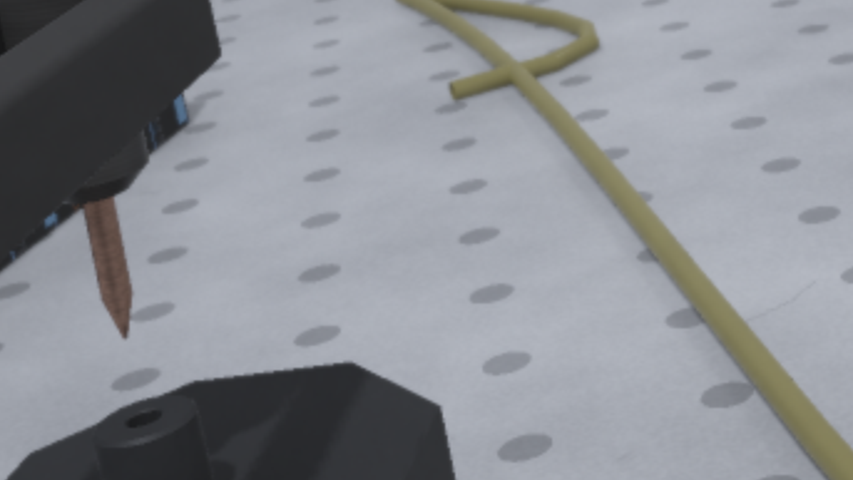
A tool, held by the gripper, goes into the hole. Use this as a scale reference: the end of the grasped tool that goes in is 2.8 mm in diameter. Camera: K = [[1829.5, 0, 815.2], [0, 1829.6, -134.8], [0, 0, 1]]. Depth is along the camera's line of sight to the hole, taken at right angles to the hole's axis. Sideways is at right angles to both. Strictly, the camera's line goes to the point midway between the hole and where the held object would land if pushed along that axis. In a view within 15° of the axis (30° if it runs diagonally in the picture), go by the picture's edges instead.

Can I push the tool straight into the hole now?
Yes. It's lined up and straight, so slide it straight in.
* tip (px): x=125, y=338
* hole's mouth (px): x=143, y=417
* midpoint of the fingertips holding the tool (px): x=90, y=24
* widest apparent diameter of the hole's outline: 38 px
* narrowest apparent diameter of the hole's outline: 14 px
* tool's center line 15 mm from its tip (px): x=95, y=186
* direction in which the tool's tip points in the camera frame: [0.13, 0.98, 0.16]
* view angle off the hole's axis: 67°
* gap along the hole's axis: 8 mm
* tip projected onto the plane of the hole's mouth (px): x=144, y=417
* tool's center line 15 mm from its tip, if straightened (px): x=90, y=188
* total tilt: 2°
